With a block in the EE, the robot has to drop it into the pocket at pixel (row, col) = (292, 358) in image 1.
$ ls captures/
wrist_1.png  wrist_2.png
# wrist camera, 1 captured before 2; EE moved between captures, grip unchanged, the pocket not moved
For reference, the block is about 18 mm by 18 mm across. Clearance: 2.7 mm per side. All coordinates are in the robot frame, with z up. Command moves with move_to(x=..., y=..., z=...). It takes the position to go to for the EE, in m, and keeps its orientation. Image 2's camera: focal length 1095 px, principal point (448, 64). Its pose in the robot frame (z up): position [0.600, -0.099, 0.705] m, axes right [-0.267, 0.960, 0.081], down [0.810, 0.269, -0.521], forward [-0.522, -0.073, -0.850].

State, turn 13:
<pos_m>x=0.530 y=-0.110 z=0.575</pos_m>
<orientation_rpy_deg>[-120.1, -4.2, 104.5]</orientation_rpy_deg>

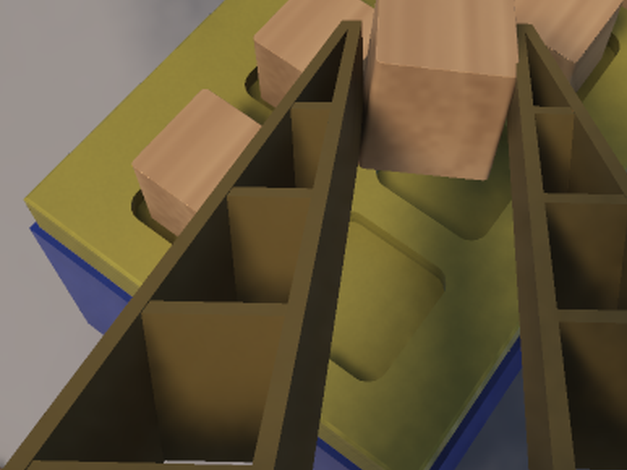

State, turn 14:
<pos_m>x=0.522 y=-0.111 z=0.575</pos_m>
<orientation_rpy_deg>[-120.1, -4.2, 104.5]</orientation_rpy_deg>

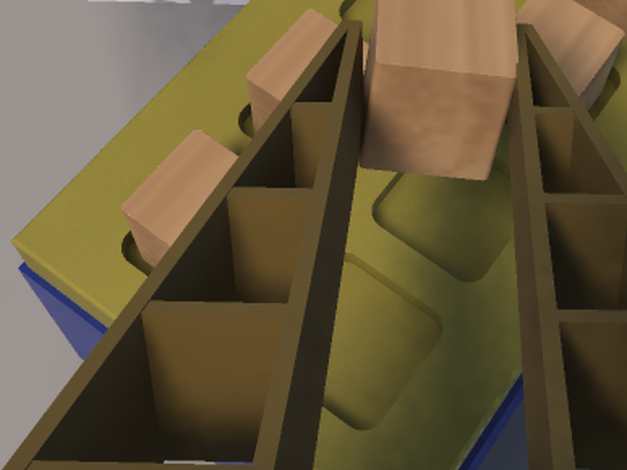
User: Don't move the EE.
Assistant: move_to(x=0.522, y=-0.111, z=0.575)
